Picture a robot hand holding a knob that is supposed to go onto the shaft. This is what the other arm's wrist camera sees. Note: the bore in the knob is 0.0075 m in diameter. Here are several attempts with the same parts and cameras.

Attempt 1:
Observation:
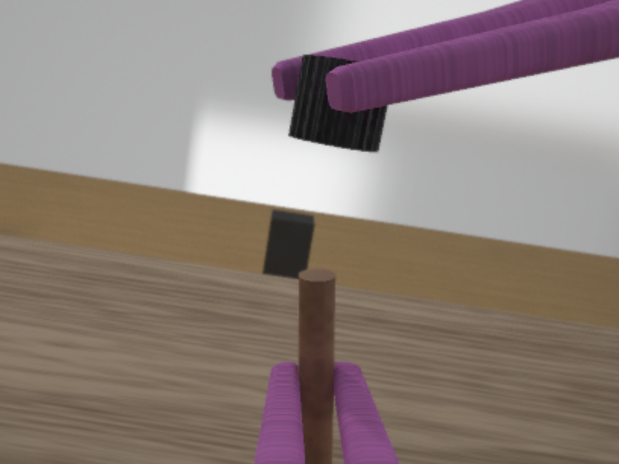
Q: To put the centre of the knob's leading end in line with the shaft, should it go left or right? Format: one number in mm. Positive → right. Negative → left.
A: -3
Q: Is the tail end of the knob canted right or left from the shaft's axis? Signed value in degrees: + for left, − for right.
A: -10
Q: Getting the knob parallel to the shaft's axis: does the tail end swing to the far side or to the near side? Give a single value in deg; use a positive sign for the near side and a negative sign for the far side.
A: 5
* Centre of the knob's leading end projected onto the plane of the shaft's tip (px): [330, 280]

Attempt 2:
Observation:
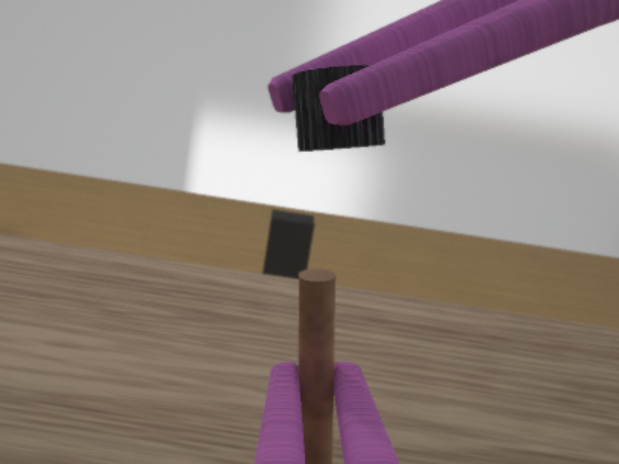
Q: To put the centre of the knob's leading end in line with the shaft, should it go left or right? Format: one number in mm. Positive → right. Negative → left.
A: -4
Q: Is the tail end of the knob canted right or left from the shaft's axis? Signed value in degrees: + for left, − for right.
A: 5
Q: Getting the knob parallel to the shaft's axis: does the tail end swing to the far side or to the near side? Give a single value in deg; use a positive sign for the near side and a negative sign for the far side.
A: 9
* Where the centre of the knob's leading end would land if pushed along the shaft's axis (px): [339, 270]

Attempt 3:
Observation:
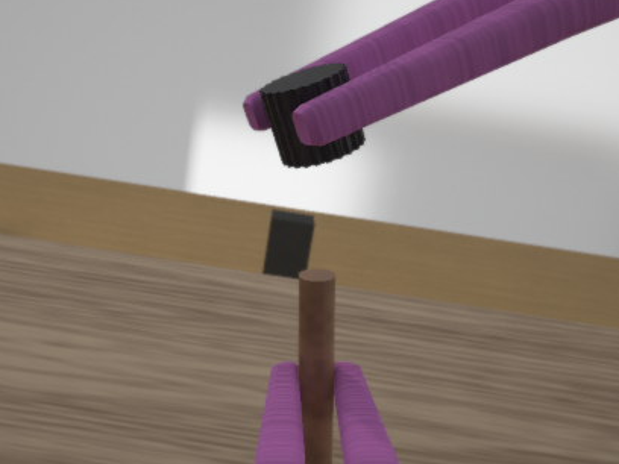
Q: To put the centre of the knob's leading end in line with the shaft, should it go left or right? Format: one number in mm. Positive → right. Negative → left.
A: -1
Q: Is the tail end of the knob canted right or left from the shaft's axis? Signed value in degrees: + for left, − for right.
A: 16
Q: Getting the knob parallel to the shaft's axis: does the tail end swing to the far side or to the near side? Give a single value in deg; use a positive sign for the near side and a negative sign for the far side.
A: -8
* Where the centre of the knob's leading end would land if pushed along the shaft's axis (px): [321, 270]
